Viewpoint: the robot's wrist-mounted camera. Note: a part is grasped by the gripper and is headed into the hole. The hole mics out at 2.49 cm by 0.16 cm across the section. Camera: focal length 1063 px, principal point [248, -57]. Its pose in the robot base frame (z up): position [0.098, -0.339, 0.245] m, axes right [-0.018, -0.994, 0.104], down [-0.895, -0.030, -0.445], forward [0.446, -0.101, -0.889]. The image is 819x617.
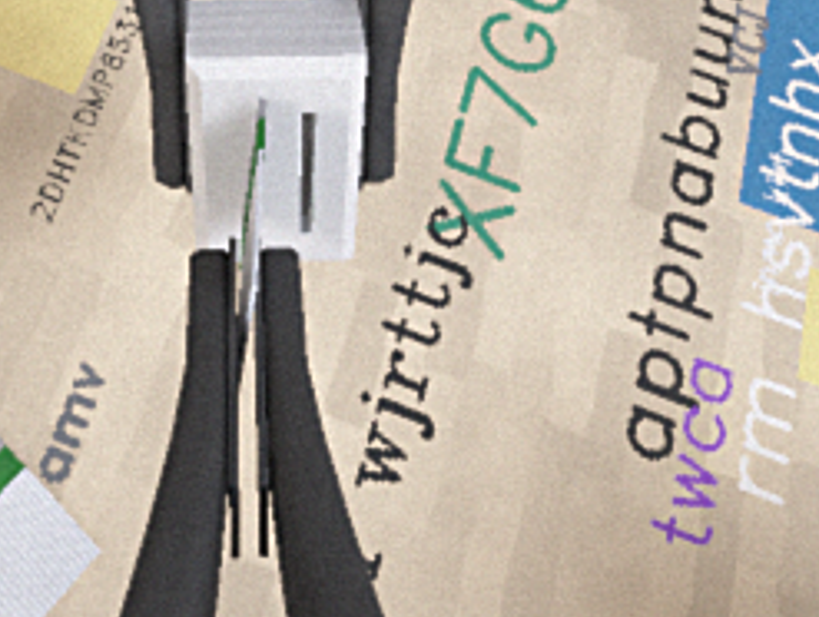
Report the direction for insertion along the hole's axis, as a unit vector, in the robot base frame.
[0.86, -0.05, -0.50]
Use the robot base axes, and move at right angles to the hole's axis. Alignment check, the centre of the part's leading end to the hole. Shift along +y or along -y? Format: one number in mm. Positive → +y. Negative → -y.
-8
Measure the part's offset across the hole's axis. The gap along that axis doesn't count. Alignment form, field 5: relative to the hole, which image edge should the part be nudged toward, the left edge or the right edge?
Right edge
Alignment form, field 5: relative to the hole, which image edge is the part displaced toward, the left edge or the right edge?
Left edge
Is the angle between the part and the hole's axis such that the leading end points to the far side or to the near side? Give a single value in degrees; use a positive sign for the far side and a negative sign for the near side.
0
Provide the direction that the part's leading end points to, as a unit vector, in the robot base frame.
[0.86, -0.11, -0.49]
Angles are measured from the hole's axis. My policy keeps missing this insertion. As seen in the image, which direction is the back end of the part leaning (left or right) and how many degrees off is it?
Left, 3 degrees
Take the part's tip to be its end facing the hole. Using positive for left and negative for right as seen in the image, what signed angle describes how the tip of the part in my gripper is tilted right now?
-3°
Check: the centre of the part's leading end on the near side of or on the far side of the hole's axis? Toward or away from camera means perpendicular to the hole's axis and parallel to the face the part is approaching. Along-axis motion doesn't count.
near side
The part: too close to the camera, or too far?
Too close
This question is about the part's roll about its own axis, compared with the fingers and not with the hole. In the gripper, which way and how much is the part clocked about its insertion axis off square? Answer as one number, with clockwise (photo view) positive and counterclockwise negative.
6°
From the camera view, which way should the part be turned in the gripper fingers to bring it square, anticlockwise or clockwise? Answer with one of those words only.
anticlockwise
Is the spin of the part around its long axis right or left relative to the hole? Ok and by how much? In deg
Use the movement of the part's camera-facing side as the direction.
right, 6°
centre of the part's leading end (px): [253, 160]
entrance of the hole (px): [306, 177]
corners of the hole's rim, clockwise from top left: [302, 114], [314, 114], [310, 234], [299, 234]
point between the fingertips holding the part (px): [244, 273]
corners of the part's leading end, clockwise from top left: [259, 98], [266, 99], [248, 217], [242, 217]
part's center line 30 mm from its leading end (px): [244, 336]
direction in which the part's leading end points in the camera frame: [0.04, -0.55, 0.84]
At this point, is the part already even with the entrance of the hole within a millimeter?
yes
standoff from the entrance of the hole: 0 mm
